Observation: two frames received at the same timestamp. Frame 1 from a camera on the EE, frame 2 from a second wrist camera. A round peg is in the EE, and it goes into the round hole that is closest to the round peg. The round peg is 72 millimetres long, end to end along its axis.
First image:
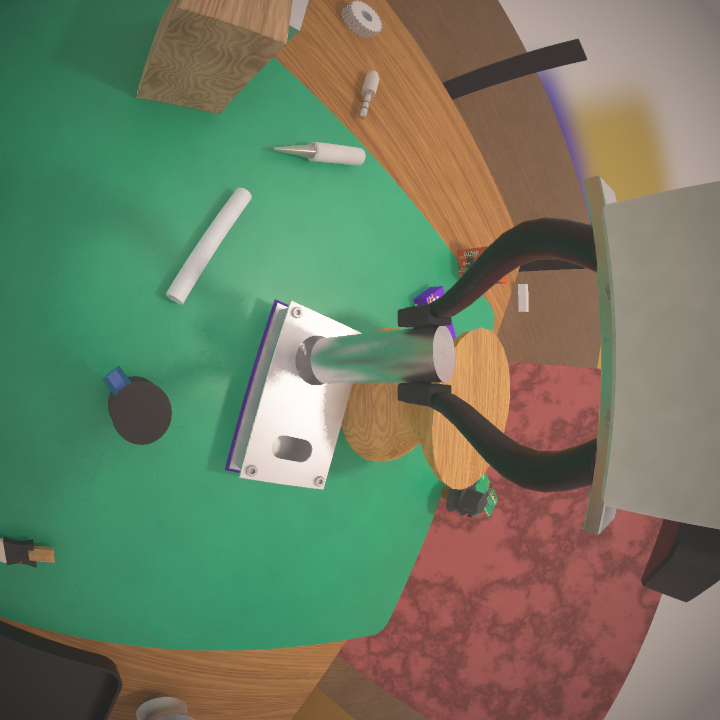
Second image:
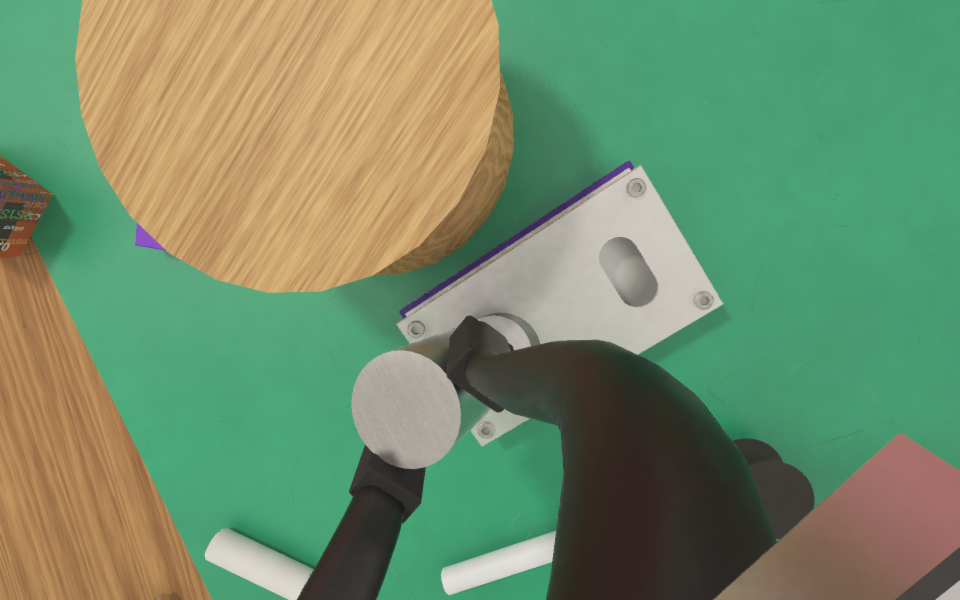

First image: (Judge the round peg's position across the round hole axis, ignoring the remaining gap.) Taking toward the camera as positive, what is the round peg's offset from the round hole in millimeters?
-2.4 mm

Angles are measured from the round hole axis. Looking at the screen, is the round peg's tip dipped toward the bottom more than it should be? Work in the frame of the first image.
Yes

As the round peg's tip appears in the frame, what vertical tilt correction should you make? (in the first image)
Tip tilted up

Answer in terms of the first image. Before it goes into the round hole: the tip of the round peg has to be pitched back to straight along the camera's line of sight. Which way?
Away from the lens

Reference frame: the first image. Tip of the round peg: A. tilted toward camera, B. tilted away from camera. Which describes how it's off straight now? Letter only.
A
